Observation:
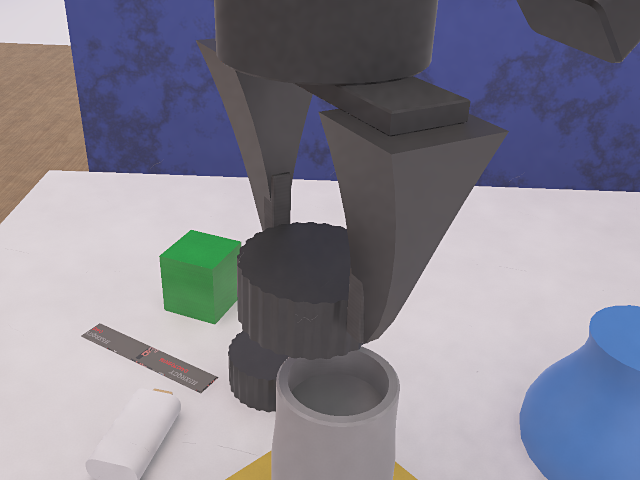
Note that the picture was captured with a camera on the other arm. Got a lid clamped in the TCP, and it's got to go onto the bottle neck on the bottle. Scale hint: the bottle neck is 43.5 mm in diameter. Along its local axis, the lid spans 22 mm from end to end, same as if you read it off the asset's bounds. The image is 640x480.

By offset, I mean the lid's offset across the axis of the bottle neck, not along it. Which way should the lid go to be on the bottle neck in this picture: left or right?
right

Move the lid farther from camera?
No

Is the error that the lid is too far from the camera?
Yes
